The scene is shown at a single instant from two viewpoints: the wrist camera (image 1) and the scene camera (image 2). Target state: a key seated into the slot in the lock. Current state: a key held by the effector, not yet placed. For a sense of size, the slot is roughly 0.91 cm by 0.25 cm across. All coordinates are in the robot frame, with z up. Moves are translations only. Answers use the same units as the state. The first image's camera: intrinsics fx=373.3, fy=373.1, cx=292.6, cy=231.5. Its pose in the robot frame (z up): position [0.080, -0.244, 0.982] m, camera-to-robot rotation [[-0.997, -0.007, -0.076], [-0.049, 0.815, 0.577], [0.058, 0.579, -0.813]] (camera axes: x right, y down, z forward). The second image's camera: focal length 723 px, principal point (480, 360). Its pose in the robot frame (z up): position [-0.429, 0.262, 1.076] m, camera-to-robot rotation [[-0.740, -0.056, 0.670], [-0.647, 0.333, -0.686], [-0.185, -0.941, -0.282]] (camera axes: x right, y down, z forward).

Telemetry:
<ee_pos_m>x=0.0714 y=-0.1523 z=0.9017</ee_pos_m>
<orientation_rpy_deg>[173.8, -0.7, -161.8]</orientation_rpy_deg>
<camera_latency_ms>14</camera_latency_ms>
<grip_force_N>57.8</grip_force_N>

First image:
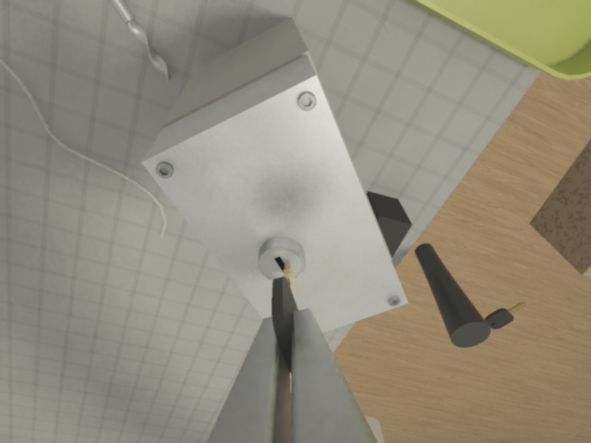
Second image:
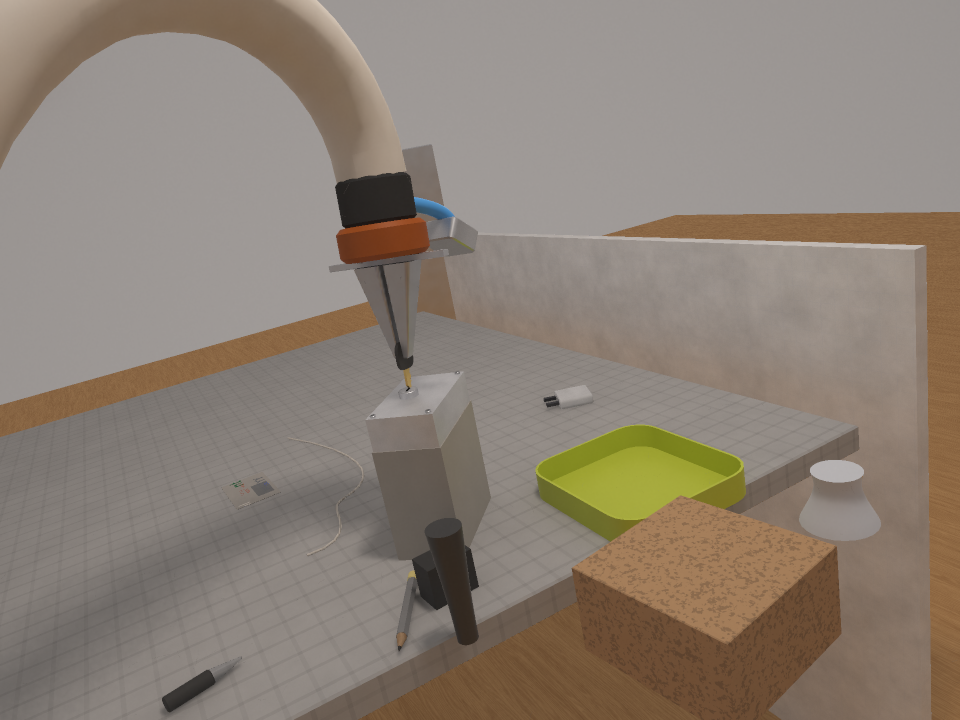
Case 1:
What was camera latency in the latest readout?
14 ms
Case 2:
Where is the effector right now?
x=0.0714 y=-0.1523 z=0.9017
